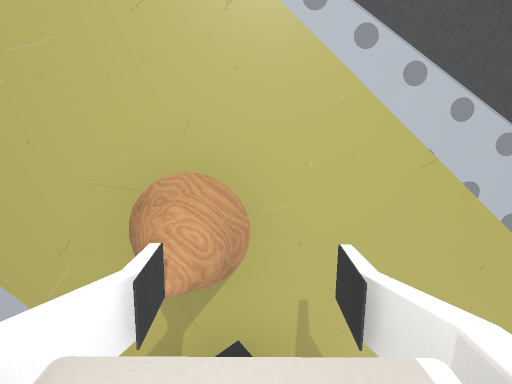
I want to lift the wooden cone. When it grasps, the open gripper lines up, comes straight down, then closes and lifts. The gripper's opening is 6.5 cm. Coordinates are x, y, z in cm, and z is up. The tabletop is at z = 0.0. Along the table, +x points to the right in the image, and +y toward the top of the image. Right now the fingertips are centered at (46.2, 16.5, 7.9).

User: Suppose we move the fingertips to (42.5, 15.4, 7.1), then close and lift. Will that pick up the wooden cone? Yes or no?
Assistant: Yes

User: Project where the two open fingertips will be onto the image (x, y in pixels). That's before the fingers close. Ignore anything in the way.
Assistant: (77, 289) and (239, 290)
